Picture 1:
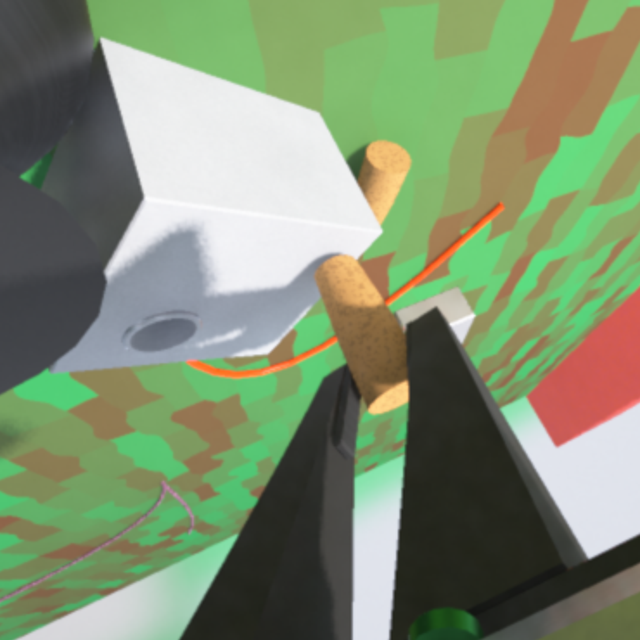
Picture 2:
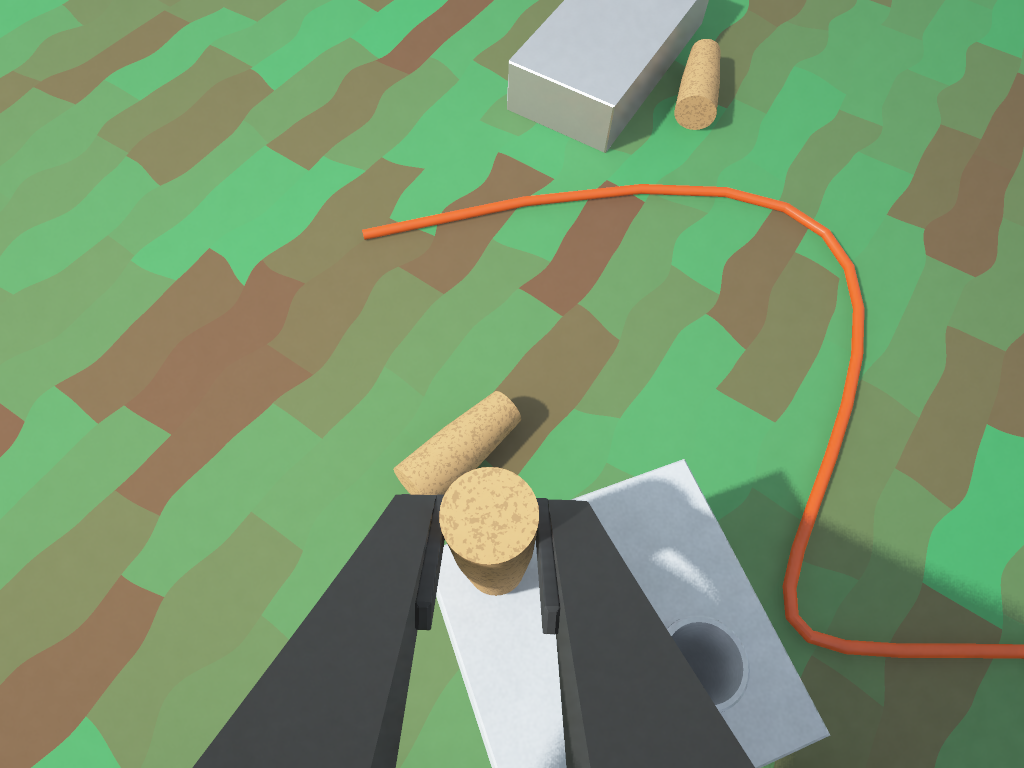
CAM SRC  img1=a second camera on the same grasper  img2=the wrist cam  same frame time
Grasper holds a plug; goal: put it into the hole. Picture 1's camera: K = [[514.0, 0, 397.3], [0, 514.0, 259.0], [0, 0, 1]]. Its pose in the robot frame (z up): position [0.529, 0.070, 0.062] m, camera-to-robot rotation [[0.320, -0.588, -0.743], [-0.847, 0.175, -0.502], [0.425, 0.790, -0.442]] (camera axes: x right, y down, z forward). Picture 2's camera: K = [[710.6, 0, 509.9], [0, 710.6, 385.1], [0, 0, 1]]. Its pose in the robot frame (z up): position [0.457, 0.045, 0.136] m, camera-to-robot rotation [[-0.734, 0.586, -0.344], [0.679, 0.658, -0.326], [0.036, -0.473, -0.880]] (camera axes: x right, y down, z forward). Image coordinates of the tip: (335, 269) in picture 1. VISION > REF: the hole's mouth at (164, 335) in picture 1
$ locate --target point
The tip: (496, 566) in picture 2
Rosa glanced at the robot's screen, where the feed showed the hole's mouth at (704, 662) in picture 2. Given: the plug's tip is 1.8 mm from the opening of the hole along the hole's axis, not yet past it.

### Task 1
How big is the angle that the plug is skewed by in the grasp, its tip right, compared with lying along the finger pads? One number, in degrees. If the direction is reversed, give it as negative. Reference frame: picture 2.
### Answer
3

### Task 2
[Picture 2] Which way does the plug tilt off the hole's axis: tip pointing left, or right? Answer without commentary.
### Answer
right

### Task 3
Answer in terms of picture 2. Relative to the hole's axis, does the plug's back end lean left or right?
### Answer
left

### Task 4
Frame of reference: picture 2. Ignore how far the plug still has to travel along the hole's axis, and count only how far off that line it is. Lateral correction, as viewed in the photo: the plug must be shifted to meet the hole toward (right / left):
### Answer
Right

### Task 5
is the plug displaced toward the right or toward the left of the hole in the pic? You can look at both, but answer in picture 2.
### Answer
toward the left

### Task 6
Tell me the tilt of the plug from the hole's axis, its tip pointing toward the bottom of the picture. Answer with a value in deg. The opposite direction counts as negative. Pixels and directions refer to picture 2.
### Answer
-1

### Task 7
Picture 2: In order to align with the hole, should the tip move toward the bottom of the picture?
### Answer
yes

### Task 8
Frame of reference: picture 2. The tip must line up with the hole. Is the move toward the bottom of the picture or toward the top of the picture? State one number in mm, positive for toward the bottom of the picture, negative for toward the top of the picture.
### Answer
16.3
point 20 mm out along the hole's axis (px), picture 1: (186, 418)
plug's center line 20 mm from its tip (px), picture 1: (371, 340)
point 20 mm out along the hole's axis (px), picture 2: (740, 645)
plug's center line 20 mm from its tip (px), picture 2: (492, 538)
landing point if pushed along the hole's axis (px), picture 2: (495, 568)
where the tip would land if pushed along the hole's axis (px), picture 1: (332, 263)
